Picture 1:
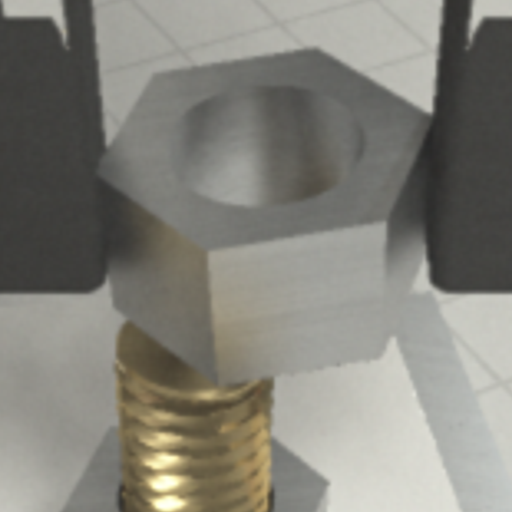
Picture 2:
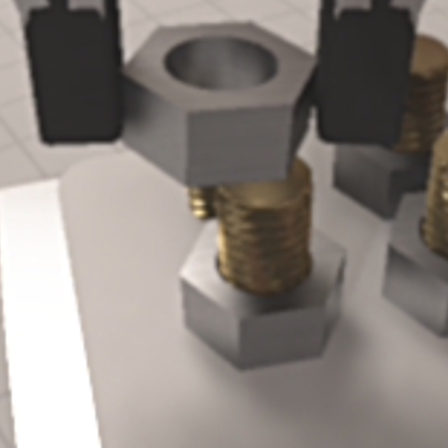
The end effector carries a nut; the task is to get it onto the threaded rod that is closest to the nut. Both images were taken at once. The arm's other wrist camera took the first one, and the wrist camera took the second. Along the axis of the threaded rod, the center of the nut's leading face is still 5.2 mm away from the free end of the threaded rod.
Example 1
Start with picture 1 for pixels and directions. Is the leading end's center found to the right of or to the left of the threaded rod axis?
Right

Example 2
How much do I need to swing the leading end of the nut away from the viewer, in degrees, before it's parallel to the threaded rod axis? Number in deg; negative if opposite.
-1

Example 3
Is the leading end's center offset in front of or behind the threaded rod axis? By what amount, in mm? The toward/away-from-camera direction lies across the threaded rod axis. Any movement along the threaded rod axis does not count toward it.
0.6 mm in front

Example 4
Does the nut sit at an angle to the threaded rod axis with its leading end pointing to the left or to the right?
Right

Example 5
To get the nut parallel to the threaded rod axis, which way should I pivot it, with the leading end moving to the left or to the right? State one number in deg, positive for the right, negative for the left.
-4
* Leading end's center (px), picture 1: (270, 284)
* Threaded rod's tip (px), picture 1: (194, 341)
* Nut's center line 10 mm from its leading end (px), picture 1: (265, 146)
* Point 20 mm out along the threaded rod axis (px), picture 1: (190, 59)
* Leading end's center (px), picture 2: (217, 136)
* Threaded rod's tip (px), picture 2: (264, 173)
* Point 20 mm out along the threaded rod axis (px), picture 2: (264, 28)
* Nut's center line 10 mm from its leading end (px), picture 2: (221, 63)
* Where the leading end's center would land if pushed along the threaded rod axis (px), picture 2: (219, 171)
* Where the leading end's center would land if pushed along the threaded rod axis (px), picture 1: (268, 348)

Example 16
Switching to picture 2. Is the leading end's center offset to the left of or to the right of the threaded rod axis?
Left
